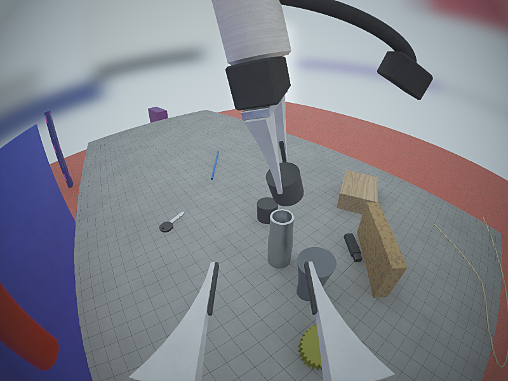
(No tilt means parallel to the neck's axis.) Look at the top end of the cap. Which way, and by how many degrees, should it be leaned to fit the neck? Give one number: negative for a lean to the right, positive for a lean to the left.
-13.4°

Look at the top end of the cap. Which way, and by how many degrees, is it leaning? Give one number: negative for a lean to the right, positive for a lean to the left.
+13.4°

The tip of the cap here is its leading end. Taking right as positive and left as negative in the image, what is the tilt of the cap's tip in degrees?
13.4°

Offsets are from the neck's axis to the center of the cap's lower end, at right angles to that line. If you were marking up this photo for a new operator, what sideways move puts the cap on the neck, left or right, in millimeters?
Left, 4.8 mm

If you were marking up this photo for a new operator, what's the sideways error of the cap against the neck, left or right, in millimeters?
Right, 4.8 mm

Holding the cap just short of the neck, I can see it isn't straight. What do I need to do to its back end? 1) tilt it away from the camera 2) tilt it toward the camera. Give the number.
1
